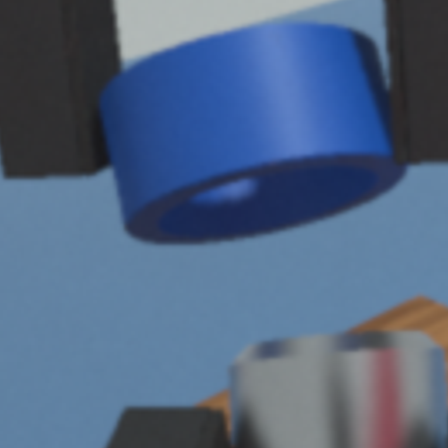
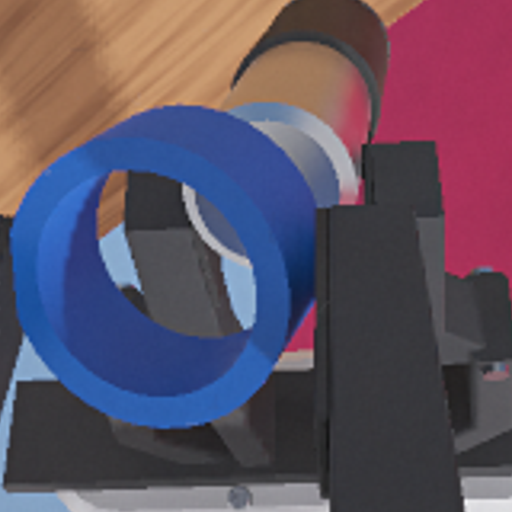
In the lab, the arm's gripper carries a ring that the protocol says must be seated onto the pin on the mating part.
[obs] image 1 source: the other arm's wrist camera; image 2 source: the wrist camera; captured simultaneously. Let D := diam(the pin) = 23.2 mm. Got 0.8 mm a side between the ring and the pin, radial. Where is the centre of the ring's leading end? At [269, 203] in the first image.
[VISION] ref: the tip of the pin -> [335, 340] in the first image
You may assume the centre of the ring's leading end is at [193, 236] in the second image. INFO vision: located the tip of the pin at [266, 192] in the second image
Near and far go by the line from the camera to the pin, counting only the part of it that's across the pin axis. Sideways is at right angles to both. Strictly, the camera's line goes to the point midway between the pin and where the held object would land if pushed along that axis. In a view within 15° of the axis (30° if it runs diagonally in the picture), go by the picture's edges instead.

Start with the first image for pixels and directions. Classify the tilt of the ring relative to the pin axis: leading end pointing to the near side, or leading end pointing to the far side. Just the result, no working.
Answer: Near side

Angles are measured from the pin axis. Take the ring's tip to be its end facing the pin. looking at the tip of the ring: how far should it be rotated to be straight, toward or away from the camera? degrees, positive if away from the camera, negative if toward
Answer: +3°

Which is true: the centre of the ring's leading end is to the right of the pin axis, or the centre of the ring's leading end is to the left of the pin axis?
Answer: Left

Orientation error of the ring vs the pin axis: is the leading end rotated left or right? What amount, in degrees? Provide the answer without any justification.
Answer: Right, 9°

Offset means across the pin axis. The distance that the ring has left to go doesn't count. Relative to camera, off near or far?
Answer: Far

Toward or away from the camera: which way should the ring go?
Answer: Toward the camera

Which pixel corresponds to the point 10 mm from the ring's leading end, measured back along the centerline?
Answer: [250, 119]

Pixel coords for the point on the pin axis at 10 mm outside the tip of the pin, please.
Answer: [329, 249]

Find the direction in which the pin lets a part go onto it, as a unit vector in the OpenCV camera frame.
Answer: [0.08, 0.98, -0.19]

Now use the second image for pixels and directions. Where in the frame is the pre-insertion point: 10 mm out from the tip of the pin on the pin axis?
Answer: [255, 218]

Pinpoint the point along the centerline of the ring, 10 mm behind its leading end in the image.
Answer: [160, 269]

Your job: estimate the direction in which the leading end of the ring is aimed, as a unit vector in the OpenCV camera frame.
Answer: [0.29, -0.16, 0.94]

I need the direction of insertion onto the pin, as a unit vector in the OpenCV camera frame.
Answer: [0.13, -0.17, 0.98]

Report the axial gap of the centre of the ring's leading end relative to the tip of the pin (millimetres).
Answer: 15.8 mm

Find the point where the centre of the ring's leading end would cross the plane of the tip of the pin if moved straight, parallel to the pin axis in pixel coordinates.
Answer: [218, 193]

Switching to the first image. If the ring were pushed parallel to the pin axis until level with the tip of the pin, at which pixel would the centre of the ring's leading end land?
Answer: [278, 345]
